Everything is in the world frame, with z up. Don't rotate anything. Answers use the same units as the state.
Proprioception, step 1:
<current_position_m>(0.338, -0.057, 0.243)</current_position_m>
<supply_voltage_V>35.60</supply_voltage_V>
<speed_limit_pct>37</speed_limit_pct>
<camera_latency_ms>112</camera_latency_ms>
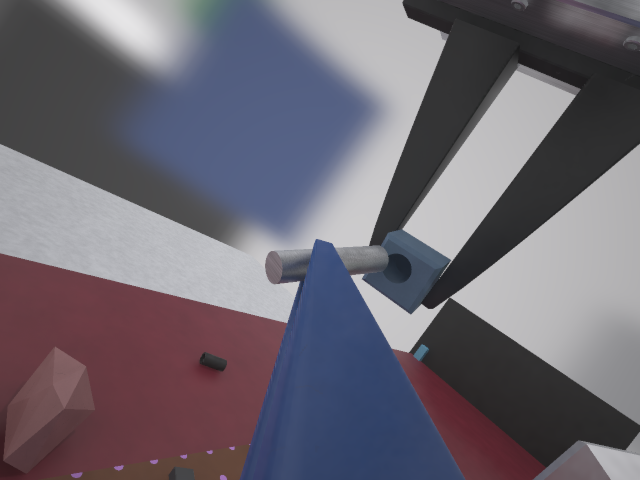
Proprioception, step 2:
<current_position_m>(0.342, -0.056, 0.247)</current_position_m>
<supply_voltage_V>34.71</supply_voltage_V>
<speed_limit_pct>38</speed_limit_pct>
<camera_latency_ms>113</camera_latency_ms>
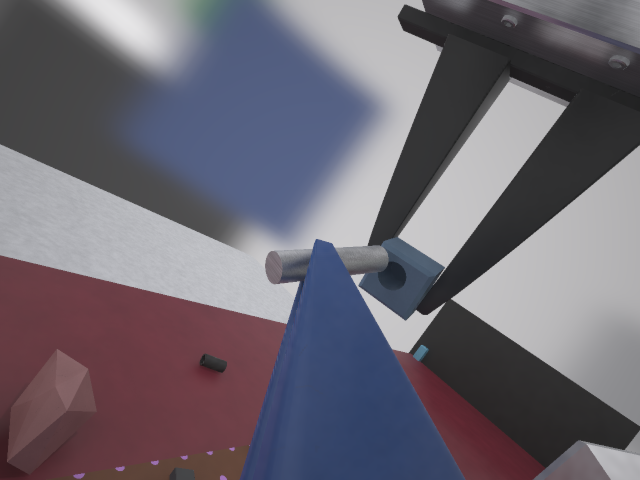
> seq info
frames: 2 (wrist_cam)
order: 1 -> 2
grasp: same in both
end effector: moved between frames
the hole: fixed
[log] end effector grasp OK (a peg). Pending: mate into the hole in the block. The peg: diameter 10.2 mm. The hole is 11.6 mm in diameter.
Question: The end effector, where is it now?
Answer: (0.342, -0.056, 0.247)
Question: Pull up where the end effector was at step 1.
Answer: (0.338, -0.057, 0.243)
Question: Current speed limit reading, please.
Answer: 38%
